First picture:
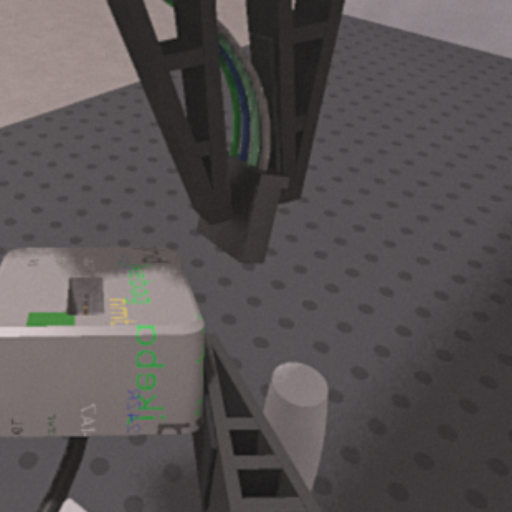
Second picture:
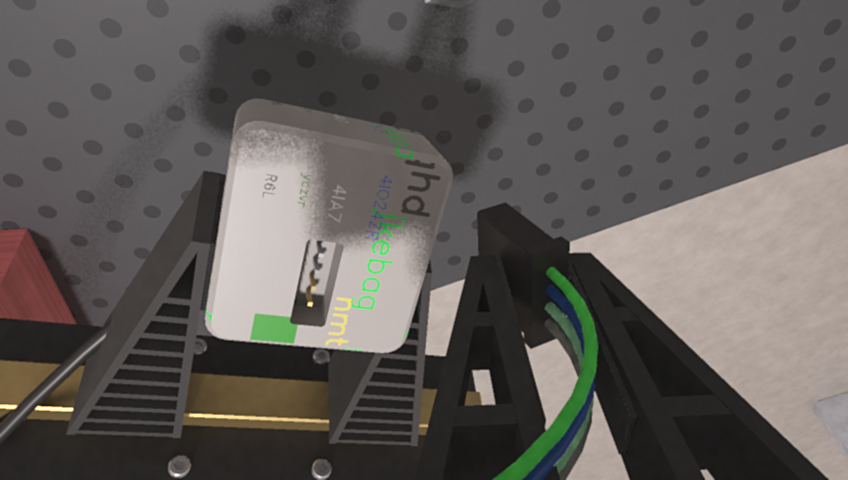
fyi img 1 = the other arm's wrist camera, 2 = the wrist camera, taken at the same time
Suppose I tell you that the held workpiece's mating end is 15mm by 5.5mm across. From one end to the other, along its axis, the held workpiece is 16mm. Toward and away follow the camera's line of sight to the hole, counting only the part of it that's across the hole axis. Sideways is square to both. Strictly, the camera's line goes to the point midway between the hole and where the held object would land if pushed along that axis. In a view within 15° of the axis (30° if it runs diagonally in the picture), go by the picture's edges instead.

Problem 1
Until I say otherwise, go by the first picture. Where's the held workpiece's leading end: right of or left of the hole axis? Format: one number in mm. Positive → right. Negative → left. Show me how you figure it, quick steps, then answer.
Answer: Leading end at [228, 246], hole at [85, 294]
Gap along the axis ≈ 3.5 mm
Pushed straight in, it lands at [228, 265]
Its miss has a component of 142.0 px right
Scale that way ≈ 5.82 px/mm
Offset = 142.0 / 5.82 = 24.4 mm
Final answer: 24.4
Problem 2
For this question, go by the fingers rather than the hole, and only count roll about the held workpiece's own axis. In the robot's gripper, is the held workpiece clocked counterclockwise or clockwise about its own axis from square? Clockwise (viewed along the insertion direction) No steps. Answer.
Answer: Counterclockwise
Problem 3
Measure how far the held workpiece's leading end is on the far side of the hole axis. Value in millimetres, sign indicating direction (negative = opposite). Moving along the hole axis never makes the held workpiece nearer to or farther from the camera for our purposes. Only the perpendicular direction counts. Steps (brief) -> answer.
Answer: The first picture: leading end at [228, 246], hole at [85, 294]
The second picture: leading end at [492, 246], hole at [316, 284]
Let g be the gap along the axis, d the offset away from the first picture's camera, and s the offset to the right in the first picture
s ≈ 24.4 mm
In the first picture it looks 7.9 mm out along the axis: 0.92 g + 0.38 d - 0.04 s = 7.9
In the second picture it looks -0.6 mm out along the axis: 0.48 g - 0.78 d + 0.39 s = -0.6
Solving: g = 3.4 mm, d = 15.1 mm
Final answer: 15.1
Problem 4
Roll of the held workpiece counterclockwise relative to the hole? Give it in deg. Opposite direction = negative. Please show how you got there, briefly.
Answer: Across its leading end, its midline runs from [215, 246] to [240, 247]
Matched to the hole, that would run from [213, 243] to [243, 249]
So it's rolled about 22° counterclockwise
Final answer: 22
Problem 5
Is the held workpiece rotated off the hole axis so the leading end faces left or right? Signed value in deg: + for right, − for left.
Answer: -12
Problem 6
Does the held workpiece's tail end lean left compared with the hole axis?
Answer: No
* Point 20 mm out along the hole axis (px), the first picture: [85, 173]
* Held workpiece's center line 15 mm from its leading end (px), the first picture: [246, 167]
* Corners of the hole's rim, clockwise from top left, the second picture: [307, 238], [344, 244], [324, 327], [289, 323]
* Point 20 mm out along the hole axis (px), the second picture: [330, 356]
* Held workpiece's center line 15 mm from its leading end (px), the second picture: [545, 294]
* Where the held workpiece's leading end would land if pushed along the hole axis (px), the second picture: [485, 237]
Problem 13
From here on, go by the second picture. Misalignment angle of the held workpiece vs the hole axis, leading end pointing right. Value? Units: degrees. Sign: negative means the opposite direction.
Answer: -8
